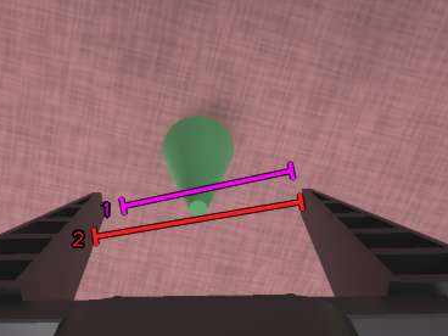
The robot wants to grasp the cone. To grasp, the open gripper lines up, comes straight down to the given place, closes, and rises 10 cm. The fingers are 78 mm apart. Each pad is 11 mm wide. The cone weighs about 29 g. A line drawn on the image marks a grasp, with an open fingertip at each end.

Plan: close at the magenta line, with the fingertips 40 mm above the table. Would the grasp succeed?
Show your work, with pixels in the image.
Open fingertips: [123, 206] and [291, 170]
Way in: clear.
The fingers overlap it by 25 mm from their tips.
Width at the pads: 18 mm
Once gripped, the pads press on it about 15° from head-on.
Weight: about 29 g
Center of mass: [198, 163], 4 mm horizontally from the middle of where it's gripped
The pads can hold that.
Answer: Yes.
